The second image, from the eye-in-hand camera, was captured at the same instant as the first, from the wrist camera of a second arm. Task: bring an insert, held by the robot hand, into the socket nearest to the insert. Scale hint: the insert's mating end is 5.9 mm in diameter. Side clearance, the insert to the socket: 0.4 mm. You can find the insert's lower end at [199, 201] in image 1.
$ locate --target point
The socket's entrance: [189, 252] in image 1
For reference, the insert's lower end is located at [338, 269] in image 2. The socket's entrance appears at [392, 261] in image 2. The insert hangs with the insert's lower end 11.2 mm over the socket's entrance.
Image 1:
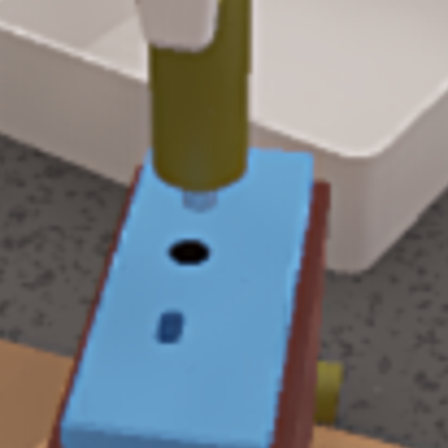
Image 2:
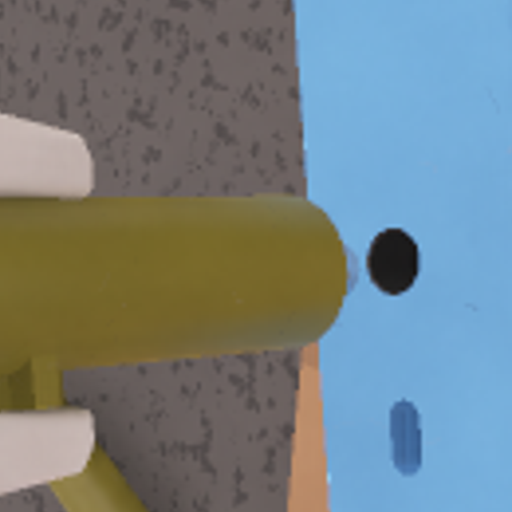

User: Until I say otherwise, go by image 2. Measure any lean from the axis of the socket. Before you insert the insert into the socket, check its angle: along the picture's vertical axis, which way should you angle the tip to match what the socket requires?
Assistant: Down

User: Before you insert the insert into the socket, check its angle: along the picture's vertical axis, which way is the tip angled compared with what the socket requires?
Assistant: Up

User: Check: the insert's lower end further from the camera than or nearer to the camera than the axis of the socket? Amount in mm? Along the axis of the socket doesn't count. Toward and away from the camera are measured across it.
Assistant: 1.9 mm nearer

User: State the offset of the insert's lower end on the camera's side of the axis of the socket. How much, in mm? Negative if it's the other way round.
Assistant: 1.9
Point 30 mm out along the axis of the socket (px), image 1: [189, 96]
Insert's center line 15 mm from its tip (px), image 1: [199, 123]
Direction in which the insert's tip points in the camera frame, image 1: [0.01, 0.75, 0.66]
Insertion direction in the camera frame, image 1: [0.00, 0.77, 0.64]
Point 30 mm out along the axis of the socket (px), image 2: [194, 261]
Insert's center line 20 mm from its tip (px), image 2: [199, 276]
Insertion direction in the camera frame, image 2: [0.76, -0.02, 0.65]
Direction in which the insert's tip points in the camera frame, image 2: [0.76, -0.05, 0.65]
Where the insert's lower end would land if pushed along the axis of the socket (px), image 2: [407, 269]
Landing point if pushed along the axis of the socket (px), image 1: [199, 257]

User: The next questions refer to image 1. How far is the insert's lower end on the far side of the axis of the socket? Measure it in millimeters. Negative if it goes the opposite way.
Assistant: -1.3
